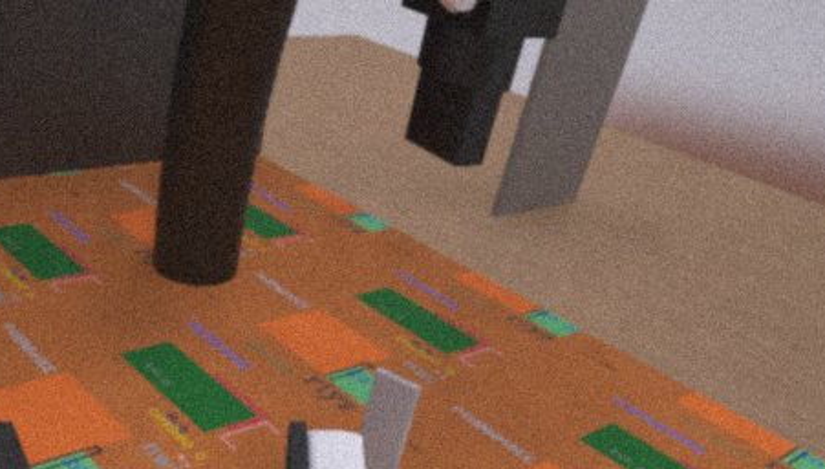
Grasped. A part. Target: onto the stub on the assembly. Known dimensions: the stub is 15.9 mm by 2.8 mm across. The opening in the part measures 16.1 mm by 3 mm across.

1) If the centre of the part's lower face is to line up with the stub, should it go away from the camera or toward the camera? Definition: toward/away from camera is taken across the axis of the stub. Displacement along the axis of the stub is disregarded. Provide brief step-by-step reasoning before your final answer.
Bottom at (442, 151), stub at (398, 378)
Gap along the axis ≈ 68.2 mm
Pushed straight on, it lands at (385, 368)
Its miss has a component of 6.7 px away from the camera
Scale that way ≈ 1.56 px/mm
Offset = 6.7 / 1.56 = 4.3 mm
Answer: Toward
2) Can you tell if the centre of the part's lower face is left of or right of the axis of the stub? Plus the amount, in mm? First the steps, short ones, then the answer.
Bottom at (442, 151), stub at (398, 378)
Gap along the axis ≈ 68.2 mm
Pushed straight on, it lands at (385, 368)
Its miss has a component of 15.9 px left
Scale that way ≈ 3.22 px/mm
Offset = 15.9 / 3.22 = 4.9 mm
Answer: 4.9 mm left
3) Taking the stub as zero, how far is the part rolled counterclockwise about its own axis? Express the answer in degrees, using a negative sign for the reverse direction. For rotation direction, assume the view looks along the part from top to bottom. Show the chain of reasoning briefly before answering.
Across its bottom, its midline runs from (428, 152) to (455, 151)
Matched to the stub, that would run from (434, 155) to (450, 148)
So it's rolled about 24° clockwise
Answer: -24
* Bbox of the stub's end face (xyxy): [375, 367, 422, 390]
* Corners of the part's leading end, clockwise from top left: (403, 138), (430, 137), (483, 165), (455, 167)
